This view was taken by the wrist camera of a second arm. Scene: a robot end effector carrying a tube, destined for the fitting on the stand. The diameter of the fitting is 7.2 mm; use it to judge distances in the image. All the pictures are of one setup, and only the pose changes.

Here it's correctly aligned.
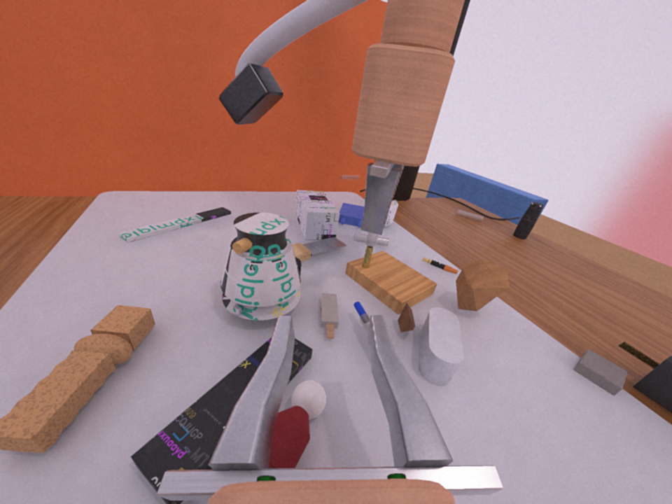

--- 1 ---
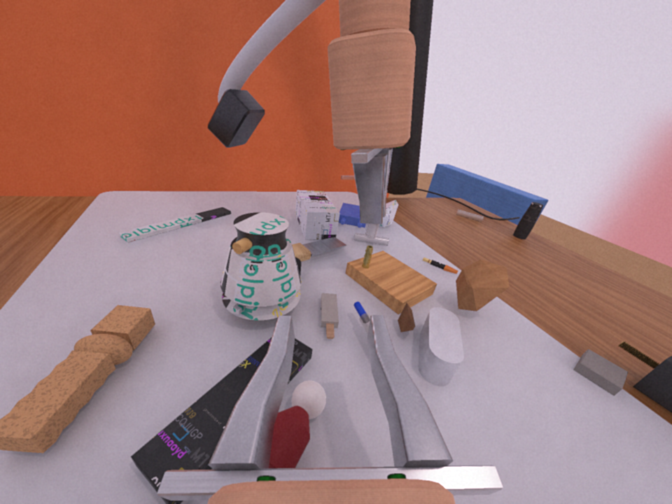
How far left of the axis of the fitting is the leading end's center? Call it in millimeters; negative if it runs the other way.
1.9
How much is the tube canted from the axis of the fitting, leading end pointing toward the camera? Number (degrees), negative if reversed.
6
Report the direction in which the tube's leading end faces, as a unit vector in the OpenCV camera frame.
[-0.16, 0.88, 0.44]

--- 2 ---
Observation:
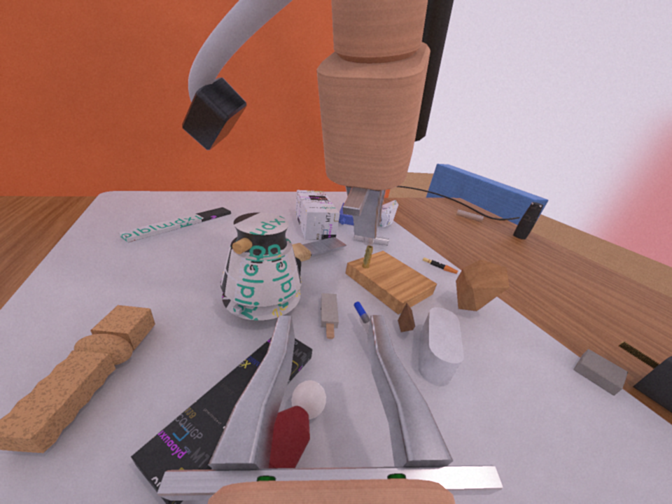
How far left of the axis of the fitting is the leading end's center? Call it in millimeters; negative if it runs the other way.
2.7
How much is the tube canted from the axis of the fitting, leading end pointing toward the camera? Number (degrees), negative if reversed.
-20
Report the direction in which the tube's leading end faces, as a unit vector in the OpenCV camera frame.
[0.06, 0.65, 0.76]

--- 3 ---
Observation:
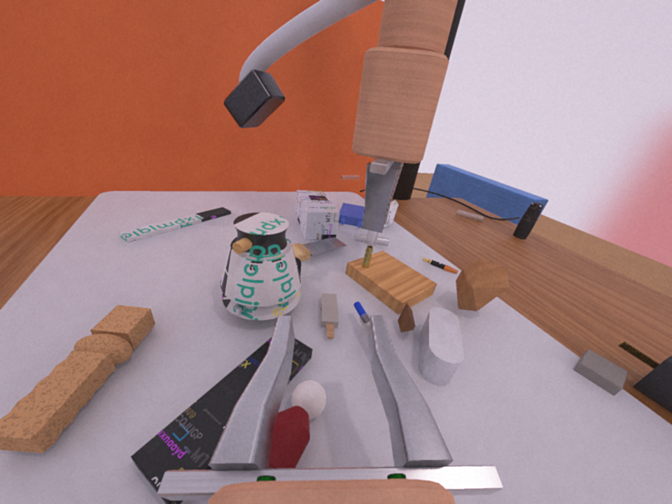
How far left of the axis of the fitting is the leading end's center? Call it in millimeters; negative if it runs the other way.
0.5
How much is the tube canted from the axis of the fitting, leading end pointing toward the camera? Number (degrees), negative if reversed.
19
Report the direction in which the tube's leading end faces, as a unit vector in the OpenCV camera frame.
[-0.23, 0.95, 0.22]

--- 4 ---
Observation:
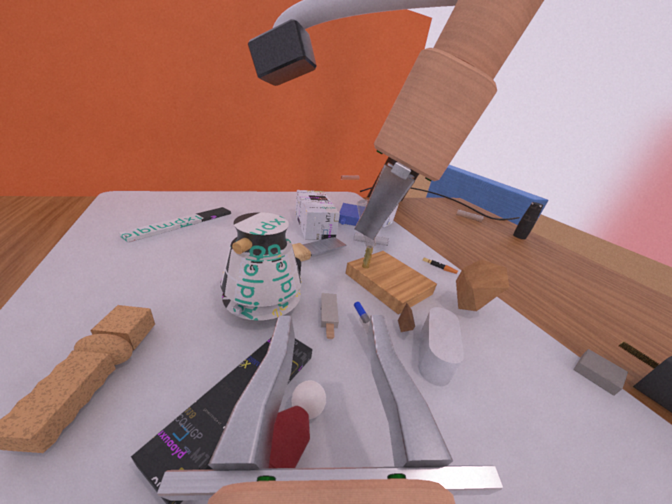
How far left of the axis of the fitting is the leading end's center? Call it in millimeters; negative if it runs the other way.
-0.4
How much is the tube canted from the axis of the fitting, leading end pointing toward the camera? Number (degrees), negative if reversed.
-7
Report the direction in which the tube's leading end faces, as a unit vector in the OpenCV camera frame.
[0.24, 0.80, 0.54]
